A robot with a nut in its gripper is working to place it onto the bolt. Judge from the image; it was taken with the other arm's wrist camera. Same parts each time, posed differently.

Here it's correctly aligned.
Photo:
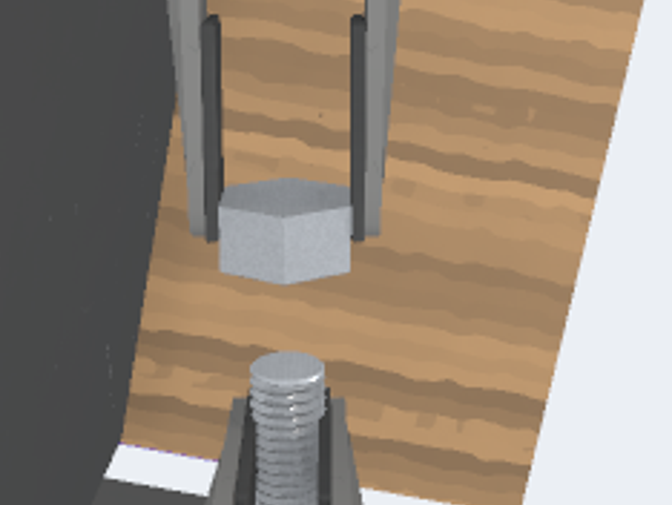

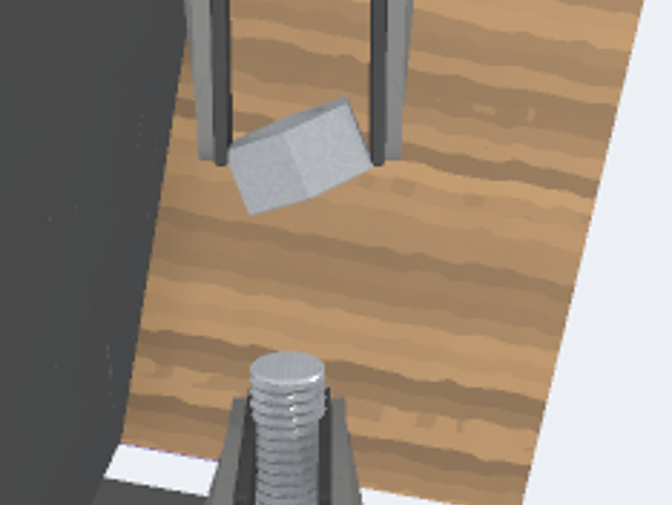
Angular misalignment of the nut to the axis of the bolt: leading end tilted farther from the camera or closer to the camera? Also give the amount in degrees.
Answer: 6° closer
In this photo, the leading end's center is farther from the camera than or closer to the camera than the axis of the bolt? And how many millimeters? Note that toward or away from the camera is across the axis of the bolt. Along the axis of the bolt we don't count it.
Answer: 0.6 mm farther
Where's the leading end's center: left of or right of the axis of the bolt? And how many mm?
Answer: 3.9 mm right
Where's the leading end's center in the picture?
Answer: (312, 185)
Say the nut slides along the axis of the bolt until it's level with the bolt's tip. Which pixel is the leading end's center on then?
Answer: (312, 363)
